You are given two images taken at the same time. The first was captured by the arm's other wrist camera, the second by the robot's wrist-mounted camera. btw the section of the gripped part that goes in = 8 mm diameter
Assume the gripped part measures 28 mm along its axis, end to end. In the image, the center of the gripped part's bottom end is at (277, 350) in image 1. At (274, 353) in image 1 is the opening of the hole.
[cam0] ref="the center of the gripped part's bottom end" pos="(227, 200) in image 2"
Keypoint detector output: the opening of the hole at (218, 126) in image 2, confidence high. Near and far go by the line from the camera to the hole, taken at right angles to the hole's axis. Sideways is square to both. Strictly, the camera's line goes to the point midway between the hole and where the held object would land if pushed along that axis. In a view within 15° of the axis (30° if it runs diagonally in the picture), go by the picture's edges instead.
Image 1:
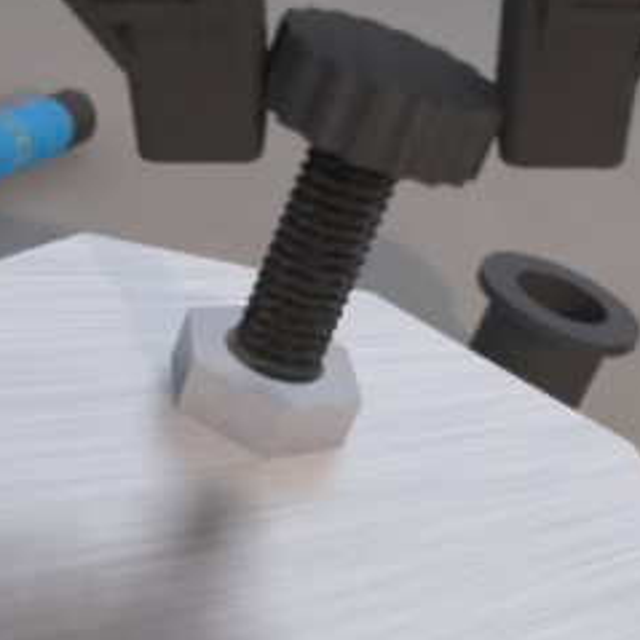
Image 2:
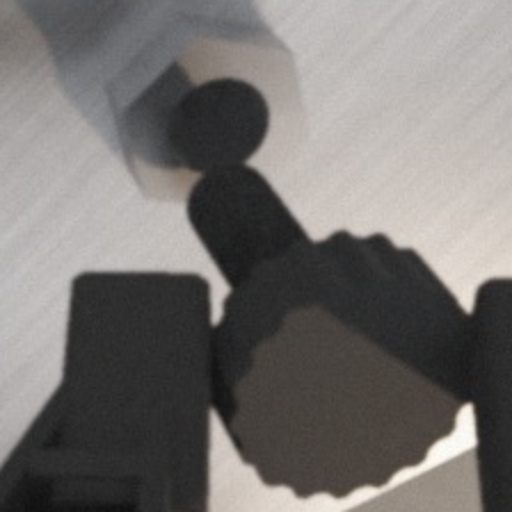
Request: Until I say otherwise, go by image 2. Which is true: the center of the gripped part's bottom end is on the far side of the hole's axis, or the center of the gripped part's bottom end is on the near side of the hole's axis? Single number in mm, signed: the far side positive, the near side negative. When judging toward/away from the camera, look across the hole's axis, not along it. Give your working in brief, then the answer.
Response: Image 2: leading end at (227, 200), hole at (218, 126)
Image 1: leading end at (277, 350), hole at (274, 353)
Let g be the gap along the axis, d the offset away from image 2's camera, and s the offset to the right in image 2
s ≈ -3.2 mm
In image 2 it looks 5.5 mm out along the axis: 0.55 g + 0.83 d + 0.02 s = 5.5
In image 1 it looks 0.4 mm out along the axis: 0.89 g - 0.37 d + 0.27 s = 0.4
Solving: g = 3.3 mm, d = 4.5 mm
So: 4.5
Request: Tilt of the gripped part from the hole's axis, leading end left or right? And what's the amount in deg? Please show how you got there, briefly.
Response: Leading end at (227, 200)
20 mm back along its center line: (317, 331)
If it were straight, that would be at (317, 331)
The difference has a component of 0.0 px right
At about 13.39 px/mm, that's 0.0 / 13.39 = 0.0 mm
Its back end leans asin(0.0 / 20) = 0° that way
So: 0°
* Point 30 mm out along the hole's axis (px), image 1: (397, 51)
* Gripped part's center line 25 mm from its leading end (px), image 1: (384, 87)
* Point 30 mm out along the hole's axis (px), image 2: (362, 319)
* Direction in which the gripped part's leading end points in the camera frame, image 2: [-0.27, -0.42, 0.87]
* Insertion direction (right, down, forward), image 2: [-0.27, -0.42, 0.87]
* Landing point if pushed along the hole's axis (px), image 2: (214, 182)
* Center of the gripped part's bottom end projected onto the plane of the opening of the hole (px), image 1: (264, 381)
